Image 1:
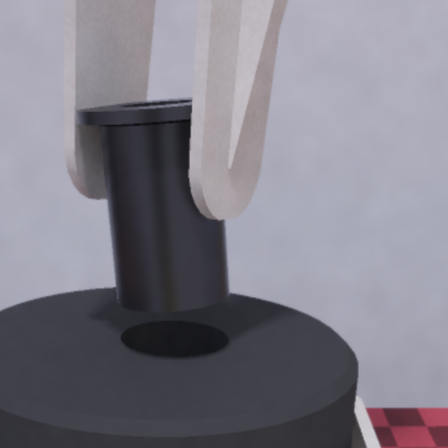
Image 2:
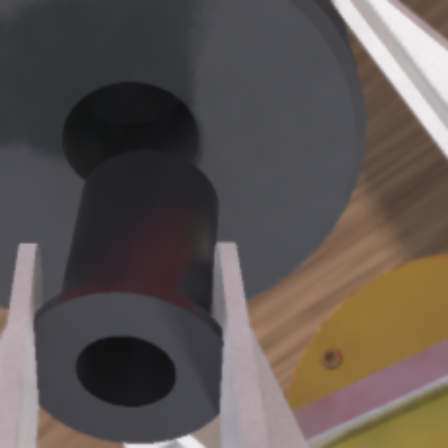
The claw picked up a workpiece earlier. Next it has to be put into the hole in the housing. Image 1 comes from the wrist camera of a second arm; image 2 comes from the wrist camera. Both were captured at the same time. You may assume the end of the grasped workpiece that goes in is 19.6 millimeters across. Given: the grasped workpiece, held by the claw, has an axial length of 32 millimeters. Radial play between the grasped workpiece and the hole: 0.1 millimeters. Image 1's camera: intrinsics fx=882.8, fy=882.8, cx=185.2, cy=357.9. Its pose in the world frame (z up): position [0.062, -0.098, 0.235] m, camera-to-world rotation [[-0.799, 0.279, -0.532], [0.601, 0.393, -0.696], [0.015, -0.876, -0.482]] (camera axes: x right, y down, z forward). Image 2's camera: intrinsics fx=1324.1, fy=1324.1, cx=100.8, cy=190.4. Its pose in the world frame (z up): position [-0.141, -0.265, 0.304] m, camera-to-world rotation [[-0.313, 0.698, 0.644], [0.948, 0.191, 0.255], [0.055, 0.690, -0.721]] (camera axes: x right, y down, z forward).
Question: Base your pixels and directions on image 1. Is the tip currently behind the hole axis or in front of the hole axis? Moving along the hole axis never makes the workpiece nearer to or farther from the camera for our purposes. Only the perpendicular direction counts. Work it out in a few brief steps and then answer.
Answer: Image 1: tip at (173, 296), hole at (174, 337)
Image 2: tip at (149, 205), hole at (130, 140)
Let g be the gap along the axis, d the offset away from image 1's camera, and s the offset to the right in image 1
s ≈ -0.4 mm
In image 1 it looks 7.2 mm out along the axis: 0.94 g + 0.34 d = 7.2
In image 2 it looks 9.3 mm out along the axis: 0.57 g - 0.68 d - 0.46 s = 9.3
Solving: g = 9.6 mm, d = -5.4 mm
=> in front
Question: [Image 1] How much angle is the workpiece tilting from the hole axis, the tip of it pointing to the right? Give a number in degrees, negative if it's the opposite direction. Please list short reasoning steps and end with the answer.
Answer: Tip at (173, 296)
30 mm back along its center line: (158, 118)
If it were straight, that would be at (178, 118)
The difference has a component of 19.6 px to the left
At about 6.17 px/mm, that's 19.6 / 6.17 = 3.2 mm
Its tail end leans asin(3.2 / 30) = 6° that way, so its tip points to the right
=> 6
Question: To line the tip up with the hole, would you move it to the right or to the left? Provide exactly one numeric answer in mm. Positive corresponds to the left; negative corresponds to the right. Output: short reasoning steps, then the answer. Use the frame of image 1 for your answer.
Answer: Tip at (173, 296), hole at (174, 337)
Gap along the axis ≈ 9.6 mm
Pushed straight in, it lands at (172, 347)
Its miss has a component of 2.3 px to the left
Scale that way ≈ 5.54 px/mm
Offset = 2.3 / 5.54 = 0.4 mm
=> -0.4
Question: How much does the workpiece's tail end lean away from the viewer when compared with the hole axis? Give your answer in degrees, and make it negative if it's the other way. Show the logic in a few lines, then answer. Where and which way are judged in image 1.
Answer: If it were straight, the workpiece would be seen about 73° from end-on
It's seen about 75° from end-on
Its tail end leans 75 - 73 = 2° away from the viewer, so its tip points toward the viewer
=> 2
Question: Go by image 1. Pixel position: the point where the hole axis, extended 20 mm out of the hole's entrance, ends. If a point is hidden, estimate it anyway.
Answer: (177, 230)
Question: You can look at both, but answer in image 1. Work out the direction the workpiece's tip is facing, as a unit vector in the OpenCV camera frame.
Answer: [0.08, 0.94, 0.32]
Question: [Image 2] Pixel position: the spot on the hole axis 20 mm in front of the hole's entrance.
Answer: (131, 225)
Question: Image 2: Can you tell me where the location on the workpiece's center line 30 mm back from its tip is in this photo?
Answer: (127, 358)
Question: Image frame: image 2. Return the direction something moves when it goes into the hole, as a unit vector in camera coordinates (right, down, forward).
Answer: [0.01, -0.60, 0.80]
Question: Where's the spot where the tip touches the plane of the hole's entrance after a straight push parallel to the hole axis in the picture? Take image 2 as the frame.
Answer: (148, 166)
